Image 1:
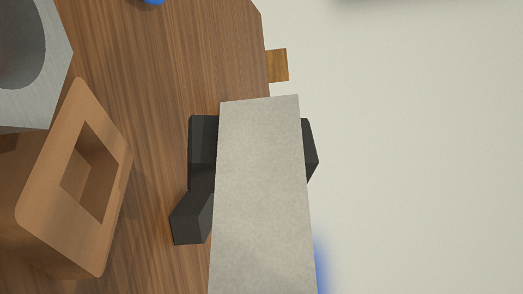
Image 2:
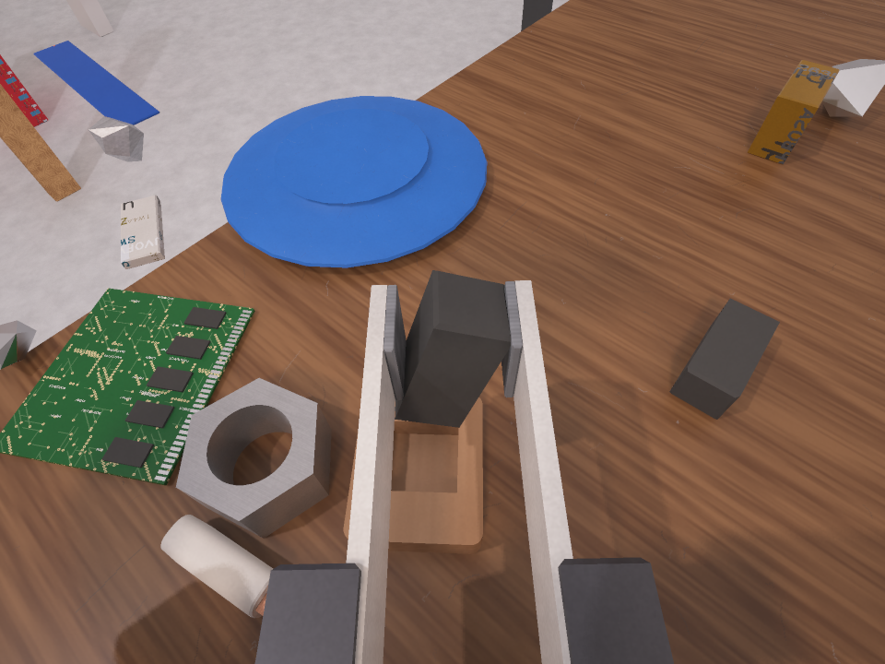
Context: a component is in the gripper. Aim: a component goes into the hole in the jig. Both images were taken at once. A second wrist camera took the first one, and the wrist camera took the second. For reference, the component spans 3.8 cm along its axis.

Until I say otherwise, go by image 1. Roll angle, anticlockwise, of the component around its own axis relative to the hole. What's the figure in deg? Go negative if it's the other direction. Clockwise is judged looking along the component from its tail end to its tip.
3

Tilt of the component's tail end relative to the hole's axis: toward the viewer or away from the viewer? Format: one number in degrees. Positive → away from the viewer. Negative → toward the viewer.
19

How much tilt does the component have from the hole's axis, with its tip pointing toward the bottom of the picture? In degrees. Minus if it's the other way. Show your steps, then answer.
Tip at (187, 154)
30 mm back along its center line: (284, 155)
If it were straight, that would be at (287, 145)
The difference has a component of 9.9 px toward the bottom of the picture
At about 3.29 px/mm, that's 9.9 / 3.29 = 3.0 mm
Its tail end leans asin(3.0 / 30) = 6° that way, so its tip points toward the top of the picture
Answer: -6

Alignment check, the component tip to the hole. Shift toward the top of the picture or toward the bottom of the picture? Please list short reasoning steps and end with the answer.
Tip at (187, 154), hole at (93, 173)
Gap along the axis ≈ 27.0 mm
Pushed straight in, it lands at (103, 162)
Its miss has a component of 9.6 px toward the top of the picture
Scale that way ≈ 3.33 px/mm
Offset = 9.6 / 3.33 = 2.9 mm
Answer: down

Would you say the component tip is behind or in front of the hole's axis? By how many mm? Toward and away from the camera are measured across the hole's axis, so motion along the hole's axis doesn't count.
5.7 mm behind

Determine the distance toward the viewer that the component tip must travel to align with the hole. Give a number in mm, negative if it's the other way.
5.7

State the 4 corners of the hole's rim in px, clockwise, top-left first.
(84, 119), (119, 164), (101, 224), (59, 185)

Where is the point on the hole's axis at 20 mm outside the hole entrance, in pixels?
(159, 167)

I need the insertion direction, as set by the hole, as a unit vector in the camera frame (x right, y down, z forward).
[-0.99, 0.09, 0.11]

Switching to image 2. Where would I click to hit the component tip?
(426, 397)

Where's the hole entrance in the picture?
(421, 455)

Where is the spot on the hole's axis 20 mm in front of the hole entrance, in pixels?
(416, 428)

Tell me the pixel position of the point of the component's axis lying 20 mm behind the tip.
(448, 352)

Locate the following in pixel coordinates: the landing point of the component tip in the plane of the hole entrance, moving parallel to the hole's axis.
(431, 437)

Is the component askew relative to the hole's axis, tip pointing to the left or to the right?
left

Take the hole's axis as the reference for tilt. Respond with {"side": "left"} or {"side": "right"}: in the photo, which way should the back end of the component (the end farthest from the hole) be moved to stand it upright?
{"side": "left"}
